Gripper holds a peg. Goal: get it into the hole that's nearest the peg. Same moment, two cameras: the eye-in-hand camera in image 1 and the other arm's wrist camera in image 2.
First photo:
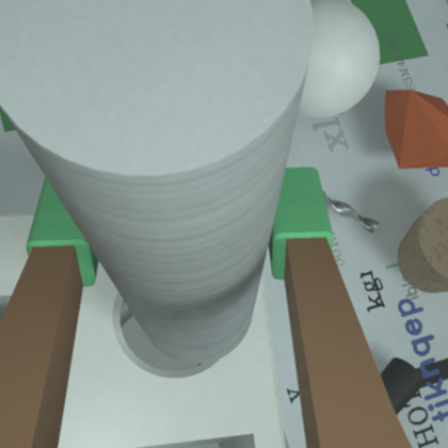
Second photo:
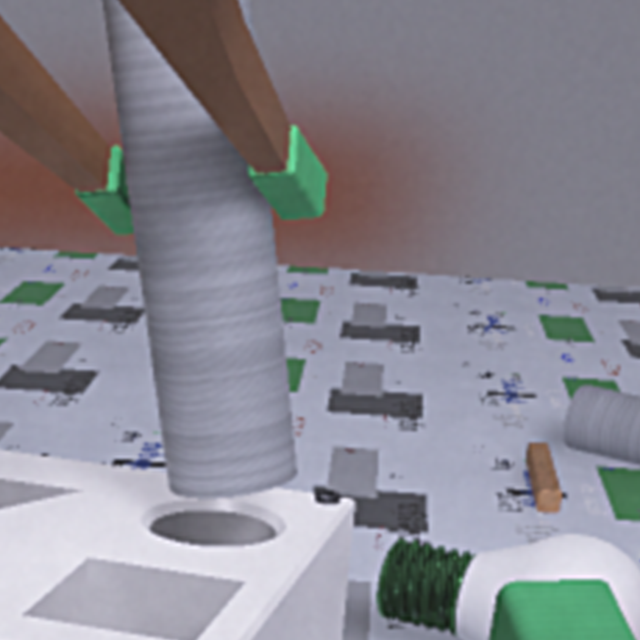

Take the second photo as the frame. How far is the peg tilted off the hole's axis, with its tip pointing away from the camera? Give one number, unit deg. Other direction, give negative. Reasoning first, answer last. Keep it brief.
If it were straight, the peg would be seen about 73° from end-on
It's seen about 75° from end-on
Its upper end leans 75 - 73 = 2° further from the camera, so its tip points nearer to the camera
Answer: -2
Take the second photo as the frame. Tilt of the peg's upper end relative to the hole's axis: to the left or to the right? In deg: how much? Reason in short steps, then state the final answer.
Tip at (232, 480)
50 mm back along its center line: (205, 242)
If it were straight, that would be at (245, 242)
The difference has a component of 40.9 px to the left
At about 4.88 px/mm, that's 40.9 / 4.88 = 8.4 mm
Its upper end leans asin(8.4 / 50) = 10° that way, so its tip points to the right
Answer: 10° left
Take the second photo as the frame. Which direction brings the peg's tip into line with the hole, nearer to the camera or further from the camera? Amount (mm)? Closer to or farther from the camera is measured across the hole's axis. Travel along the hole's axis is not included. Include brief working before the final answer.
The second photo: tip at (232, 480), hole at (213, 522)
The first photo: tip at (196, 307), hole at (175, 316)
Let g be the gap along the axis, d the offset away from the second photo's camera, and s the offset to the right in the second photo
s ≈ 3.9 mm
In the second photo it looks 9.3 mm out along the axis: 0.95 g + 0.32 d = 9.3
In the first photo it looks 3.7 mm across the axis (right is positive): -0.75 d + 0.67 s = 3.7
Solving: g = 10.3 mm, d = -1.4 mm
Answer: 1.4 mm further
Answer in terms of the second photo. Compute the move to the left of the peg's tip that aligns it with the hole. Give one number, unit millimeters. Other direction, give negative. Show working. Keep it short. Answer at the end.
Tip at (232, 480), hole at (213, 522)
Gap along the axis ≈ 10.4 mm
Pushed straight in, it lands at (230, 525)
Its miss has a component of 17.4 px to the right
Scale that way ≈ 4.47 px/mm
Offset = 17.4 / 4.47 = 3.9 mm
Answer: 3.9
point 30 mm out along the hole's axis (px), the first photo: (190, 287)
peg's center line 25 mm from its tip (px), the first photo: (192, 284)
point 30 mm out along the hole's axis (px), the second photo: (219, 388)
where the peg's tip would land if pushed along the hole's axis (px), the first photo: (191, 316)
